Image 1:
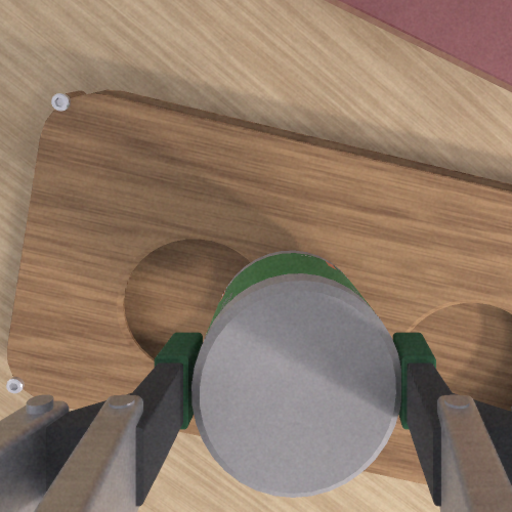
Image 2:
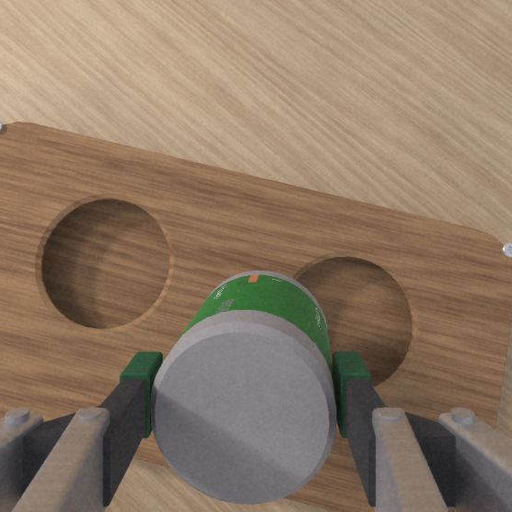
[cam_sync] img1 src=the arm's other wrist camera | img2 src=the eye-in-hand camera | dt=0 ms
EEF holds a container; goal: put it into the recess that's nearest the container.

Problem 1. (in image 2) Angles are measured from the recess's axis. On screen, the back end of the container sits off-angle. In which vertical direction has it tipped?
Down
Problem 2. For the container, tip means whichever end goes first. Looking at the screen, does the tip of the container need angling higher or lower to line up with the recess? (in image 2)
Lower
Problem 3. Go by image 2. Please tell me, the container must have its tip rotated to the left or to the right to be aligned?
To the left.
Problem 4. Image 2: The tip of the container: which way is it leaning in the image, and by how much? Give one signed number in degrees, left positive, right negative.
-5°
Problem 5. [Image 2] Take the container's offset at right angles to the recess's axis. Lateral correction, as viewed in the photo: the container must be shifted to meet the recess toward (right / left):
Right
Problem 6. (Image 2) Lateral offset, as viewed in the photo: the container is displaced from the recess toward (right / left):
Left
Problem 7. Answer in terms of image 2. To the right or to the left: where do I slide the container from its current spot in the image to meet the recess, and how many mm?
To the right, 34.0 mm
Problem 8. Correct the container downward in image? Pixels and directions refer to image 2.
No
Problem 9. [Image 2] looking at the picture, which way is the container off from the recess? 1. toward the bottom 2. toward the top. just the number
1
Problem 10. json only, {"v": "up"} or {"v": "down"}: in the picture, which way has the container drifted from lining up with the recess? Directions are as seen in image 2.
{"v": "down"}
